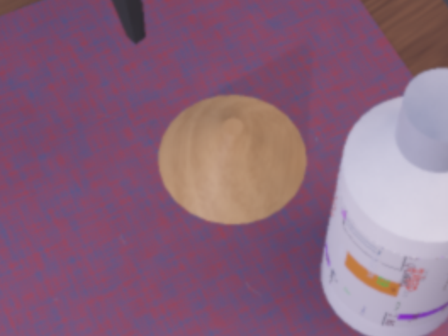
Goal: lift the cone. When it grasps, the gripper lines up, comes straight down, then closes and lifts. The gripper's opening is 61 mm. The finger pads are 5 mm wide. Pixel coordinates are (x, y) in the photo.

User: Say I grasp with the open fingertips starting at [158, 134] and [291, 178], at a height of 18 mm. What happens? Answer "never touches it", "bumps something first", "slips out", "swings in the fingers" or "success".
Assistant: slips out
